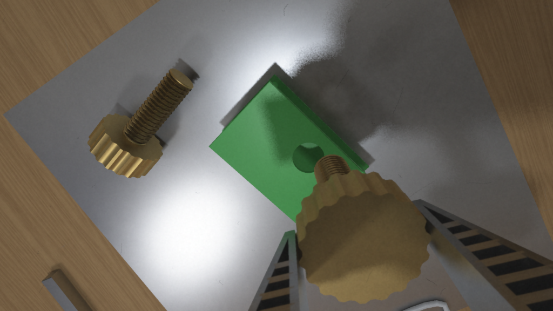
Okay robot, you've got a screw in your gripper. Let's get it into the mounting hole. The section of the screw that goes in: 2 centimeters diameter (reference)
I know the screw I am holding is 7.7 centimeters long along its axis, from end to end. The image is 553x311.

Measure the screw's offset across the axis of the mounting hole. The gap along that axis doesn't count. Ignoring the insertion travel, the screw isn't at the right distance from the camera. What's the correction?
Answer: Move it farther from the camera.

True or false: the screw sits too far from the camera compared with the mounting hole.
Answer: False

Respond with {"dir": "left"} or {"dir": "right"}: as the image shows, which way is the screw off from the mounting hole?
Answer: {"dir": "right"}

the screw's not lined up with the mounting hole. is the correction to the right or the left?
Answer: to the left

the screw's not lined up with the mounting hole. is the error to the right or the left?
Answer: to the right

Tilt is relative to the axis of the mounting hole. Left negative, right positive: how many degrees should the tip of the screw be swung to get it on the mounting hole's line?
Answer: 4°

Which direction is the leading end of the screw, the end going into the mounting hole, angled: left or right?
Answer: left

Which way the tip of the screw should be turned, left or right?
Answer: It should be turned to the right.

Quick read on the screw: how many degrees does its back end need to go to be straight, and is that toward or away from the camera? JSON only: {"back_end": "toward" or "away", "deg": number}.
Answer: {"back_end": "toward", "deg": 2}

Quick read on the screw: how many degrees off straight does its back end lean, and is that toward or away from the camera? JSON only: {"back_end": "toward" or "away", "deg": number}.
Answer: {"back_end": "away", "deg": 2}

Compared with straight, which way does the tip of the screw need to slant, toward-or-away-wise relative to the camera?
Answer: Away from the camera
